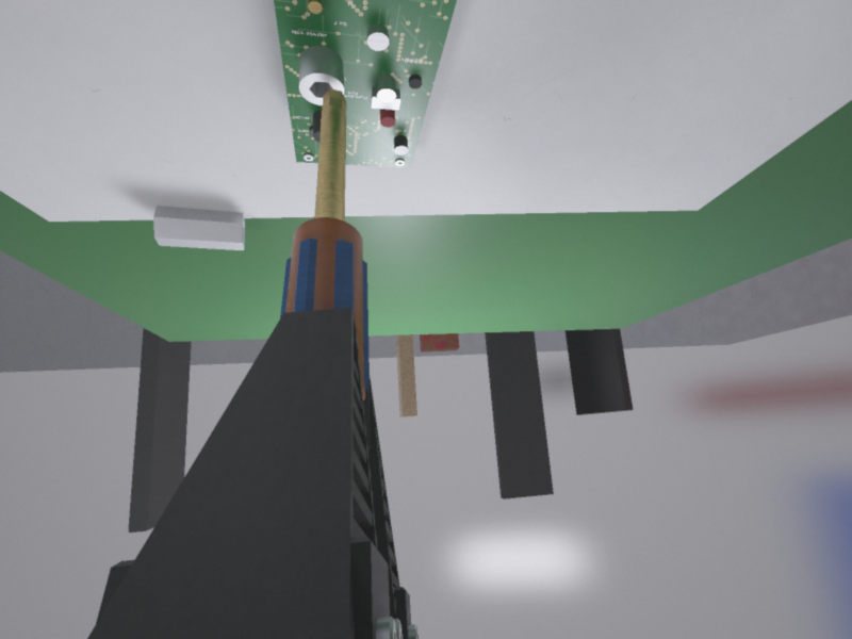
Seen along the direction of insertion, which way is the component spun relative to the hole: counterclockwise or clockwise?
It's spun clockwise.
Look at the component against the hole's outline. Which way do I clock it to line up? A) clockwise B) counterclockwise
B
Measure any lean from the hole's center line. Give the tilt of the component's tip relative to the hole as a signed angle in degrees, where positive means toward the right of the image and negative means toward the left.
+2°
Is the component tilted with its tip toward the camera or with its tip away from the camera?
It's tilted 21° with its tip away from the camera.
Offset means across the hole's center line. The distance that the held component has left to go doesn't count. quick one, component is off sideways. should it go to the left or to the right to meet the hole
to the left
